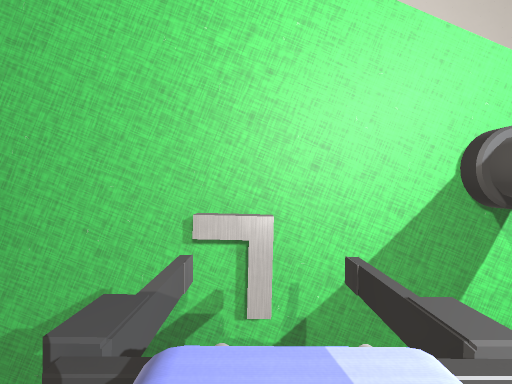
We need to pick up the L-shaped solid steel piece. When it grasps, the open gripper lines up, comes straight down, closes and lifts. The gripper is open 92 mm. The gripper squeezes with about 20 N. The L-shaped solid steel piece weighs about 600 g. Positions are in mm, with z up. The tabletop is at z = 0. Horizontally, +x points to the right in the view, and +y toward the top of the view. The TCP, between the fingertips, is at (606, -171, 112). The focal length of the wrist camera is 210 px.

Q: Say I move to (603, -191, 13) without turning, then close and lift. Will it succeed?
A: Yes.
